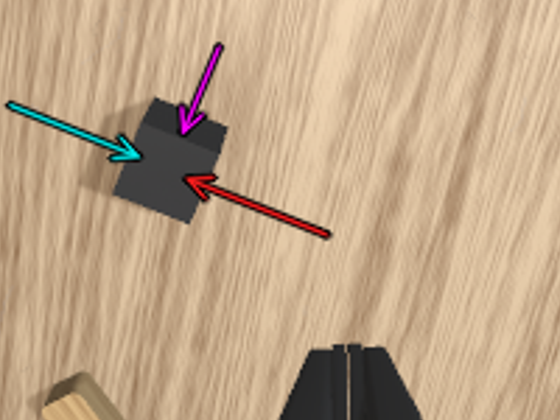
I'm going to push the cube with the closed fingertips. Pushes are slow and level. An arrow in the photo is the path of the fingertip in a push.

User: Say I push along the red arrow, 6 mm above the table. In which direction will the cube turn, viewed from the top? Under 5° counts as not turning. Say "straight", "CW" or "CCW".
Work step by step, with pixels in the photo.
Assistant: The push goes from (327, 234) to (188, 179).
In the photo, it goes mostly left.
The center of mass is at (171, 159). Projected to the push's height, it's at (175, 150).
The push's line passes below the center of mass.
Pushing left, below the center of mass, turns it clockwise.
Answer: CW
